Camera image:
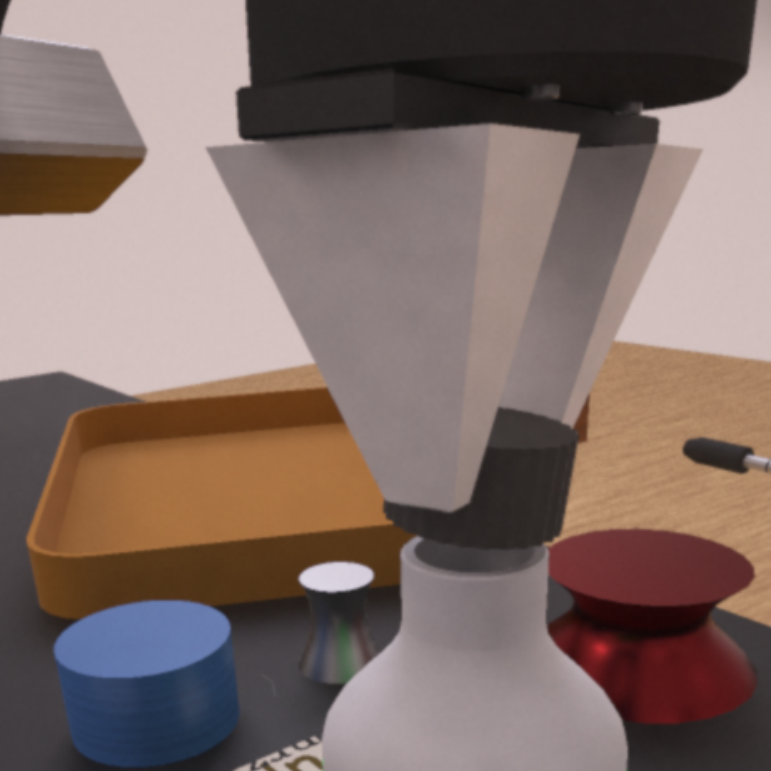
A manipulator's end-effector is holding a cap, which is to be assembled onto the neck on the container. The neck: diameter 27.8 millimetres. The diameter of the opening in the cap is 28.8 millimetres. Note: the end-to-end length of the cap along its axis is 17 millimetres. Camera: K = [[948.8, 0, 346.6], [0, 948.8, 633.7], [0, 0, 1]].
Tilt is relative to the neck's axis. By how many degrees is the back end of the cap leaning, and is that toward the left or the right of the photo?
7°, toward the right.
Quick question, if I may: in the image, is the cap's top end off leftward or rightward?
It is off 7° rightward.
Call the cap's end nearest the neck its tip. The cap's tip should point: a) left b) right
b
